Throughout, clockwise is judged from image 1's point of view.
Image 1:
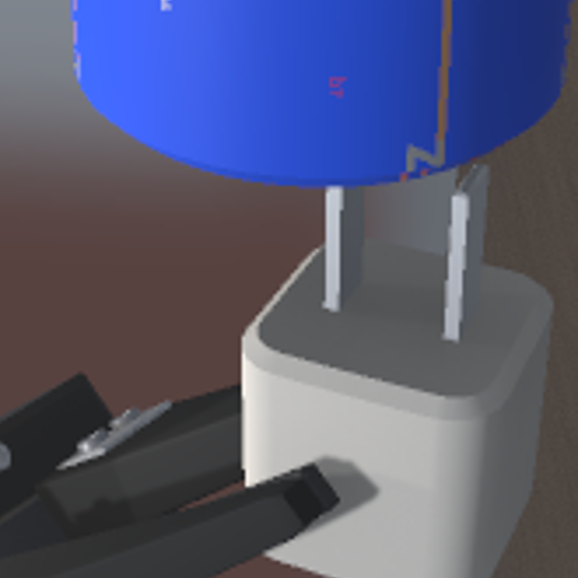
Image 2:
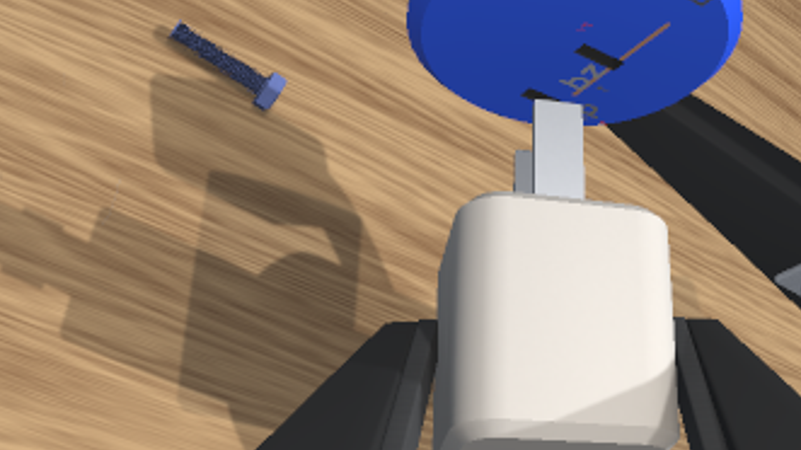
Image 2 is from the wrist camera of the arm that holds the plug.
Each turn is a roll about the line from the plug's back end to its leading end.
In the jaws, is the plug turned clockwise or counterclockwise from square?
counterclockwise

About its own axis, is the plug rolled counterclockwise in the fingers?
yes
